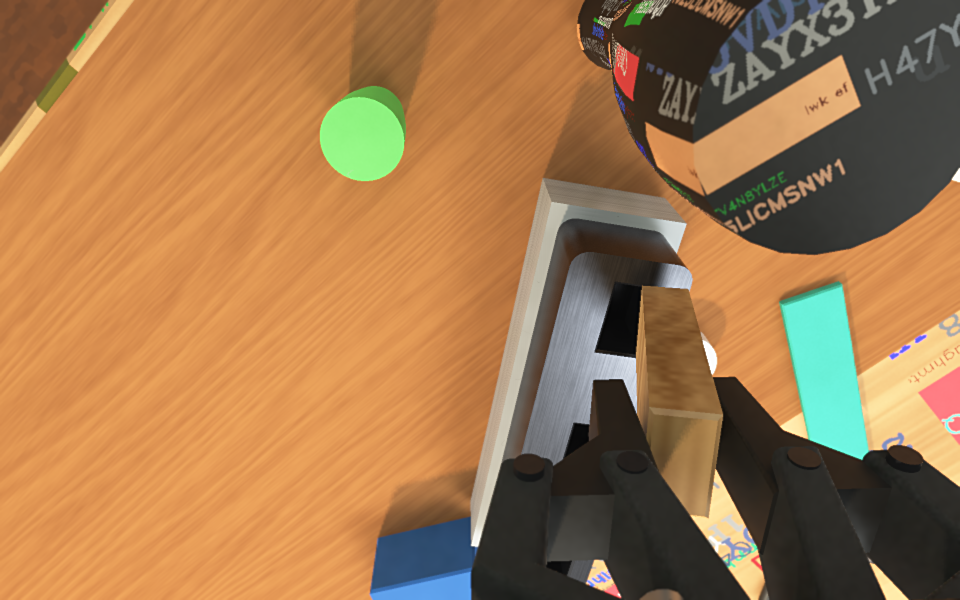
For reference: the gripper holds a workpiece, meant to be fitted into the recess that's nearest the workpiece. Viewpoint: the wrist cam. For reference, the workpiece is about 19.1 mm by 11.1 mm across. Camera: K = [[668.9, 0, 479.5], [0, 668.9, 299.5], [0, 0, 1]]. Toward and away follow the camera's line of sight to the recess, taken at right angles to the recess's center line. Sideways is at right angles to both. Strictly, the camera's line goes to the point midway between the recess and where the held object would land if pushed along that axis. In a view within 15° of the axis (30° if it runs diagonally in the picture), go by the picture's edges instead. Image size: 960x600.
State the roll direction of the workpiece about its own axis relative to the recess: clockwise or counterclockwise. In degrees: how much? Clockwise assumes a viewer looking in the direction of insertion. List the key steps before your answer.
Across its tip, its midline runs from [641, 320] to [680, 323]
Matched to the recess, that would run from [642, 317] to [680, 326]
So it's rolled about 10° counterclockwise
So: 10° counterclockwise

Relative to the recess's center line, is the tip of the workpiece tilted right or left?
right

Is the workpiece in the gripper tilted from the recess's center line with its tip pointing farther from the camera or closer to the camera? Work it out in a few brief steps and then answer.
If it were straight, the workpiece would be seen about 33° from end-on
It's seen about 20° from end-on
Its back end leans 33 - 20 = 13° closer to the camera, so its tip points farther from the camera
So: farther

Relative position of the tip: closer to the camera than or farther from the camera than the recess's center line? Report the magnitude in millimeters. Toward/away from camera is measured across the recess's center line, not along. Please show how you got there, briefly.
Tip at [661, 322], recess at [629, 321]
Gap along the axis ≈ 7.3 mm
Pushed straight in, it lands at [653, 308]
Its miss has a component of 1.1 px closer to the camera
Scale that way ≈ 3.23 px/mm
Offset = 1.1 / 3.23 = 0.3 mm
So: 0.3 mm closer

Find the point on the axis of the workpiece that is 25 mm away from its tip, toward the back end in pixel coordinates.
[666, 361]

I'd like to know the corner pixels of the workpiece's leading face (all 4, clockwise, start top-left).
[644, 287], [684, 290], [677, 355], [639, 352]

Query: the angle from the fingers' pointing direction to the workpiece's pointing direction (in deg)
16

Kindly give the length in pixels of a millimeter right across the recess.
3.8
